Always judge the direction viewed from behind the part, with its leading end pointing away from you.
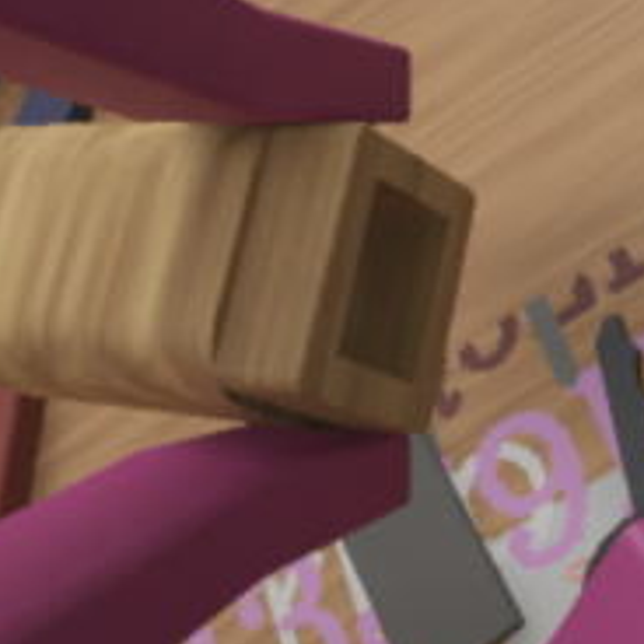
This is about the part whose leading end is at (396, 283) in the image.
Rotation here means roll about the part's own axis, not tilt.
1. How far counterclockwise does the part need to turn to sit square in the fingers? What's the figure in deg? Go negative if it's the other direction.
-20
